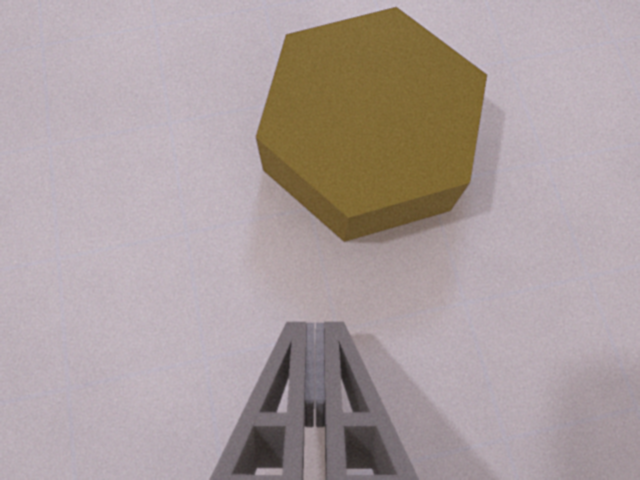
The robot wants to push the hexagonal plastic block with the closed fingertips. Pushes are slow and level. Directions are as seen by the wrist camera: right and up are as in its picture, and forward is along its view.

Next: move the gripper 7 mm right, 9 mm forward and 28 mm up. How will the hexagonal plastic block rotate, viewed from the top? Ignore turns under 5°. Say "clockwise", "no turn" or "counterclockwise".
no turn

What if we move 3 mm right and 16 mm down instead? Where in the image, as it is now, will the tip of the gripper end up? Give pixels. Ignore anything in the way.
[328, 419]

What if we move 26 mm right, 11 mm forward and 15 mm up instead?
[438, 256]
